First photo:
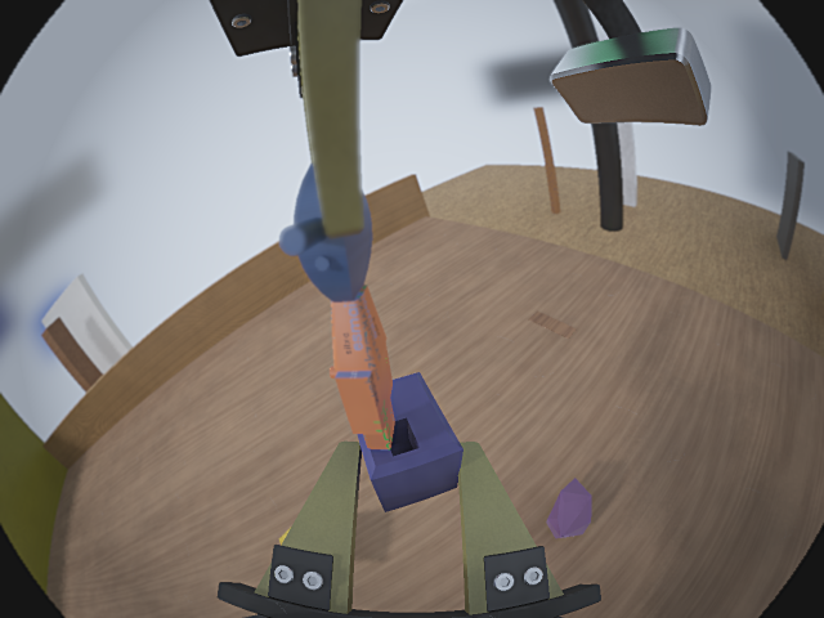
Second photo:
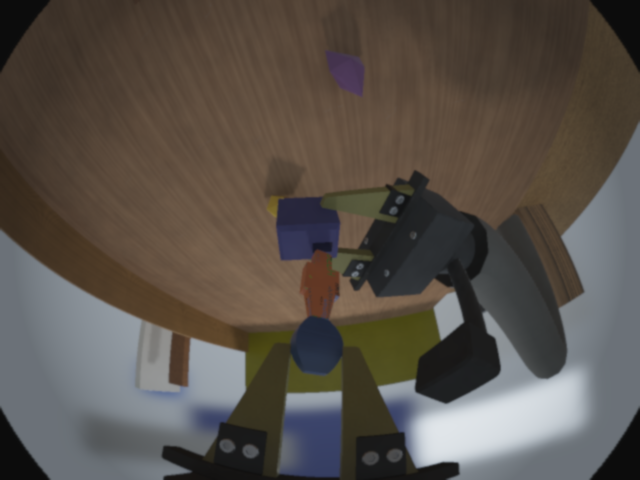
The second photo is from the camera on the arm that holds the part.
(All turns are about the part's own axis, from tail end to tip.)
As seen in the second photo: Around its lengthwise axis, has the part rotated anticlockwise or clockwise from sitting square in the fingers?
Clockwise
